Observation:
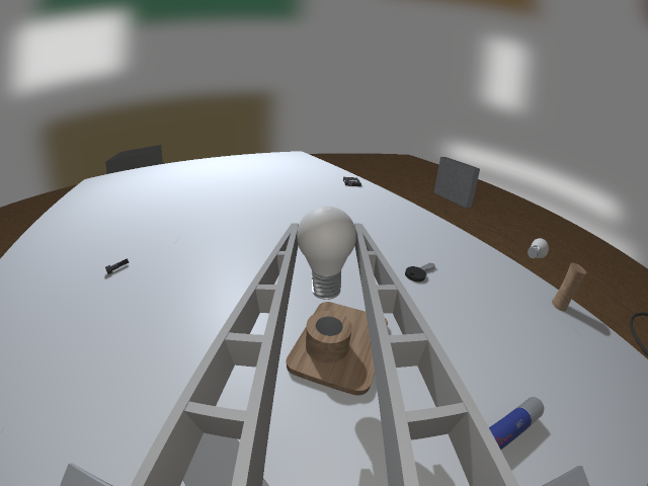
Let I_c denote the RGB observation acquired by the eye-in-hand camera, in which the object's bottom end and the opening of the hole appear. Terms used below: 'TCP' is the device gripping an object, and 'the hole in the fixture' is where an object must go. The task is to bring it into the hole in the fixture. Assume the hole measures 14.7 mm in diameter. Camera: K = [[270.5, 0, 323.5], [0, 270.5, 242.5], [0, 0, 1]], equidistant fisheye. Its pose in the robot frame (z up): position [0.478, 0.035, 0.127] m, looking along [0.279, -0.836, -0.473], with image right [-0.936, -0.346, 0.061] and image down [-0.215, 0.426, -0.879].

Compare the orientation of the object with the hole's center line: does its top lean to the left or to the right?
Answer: Left

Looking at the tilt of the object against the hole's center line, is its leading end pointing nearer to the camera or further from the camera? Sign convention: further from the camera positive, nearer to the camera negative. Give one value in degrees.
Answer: 1

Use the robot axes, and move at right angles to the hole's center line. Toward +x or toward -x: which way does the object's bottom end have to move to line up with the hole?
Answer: -x

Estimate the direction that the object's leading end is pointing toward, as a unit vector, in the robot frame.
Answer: [-0.06, -0.03, -1.00]

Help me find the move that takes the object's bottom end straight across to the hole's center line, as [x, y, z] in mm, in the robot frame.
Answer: [-3.0, -1.0, 0.0]

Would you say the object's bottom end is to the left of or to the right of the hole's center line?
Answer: Left

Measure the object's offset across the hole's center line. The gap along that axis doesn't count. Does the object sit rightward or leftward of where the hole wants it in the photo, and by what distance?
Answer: Leftward, 3.1 mm

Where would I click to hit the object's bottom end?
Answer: [326, 291]

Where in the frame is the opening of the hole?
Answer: [329, 325]

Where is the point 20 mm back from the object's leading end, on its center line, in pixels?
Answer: [326, 255]

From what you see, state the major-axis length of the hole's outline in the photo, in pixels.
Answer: 27

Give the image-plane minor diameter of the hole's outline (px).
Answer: 19

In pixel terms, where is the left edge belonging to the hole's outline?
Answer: [315, 324]

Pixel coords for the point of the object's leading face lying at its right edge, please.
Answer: [340, 291]

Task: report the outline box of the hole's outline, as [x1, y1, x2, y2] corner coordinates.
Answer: [315, 316, 343, 336]

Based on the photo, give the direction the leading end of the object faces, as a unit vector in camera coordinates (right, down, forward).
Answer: [0.00, 0.88, 0.48]

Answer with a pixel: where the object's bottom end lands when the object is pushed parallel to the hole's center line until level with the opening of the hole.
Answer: [323, 325]
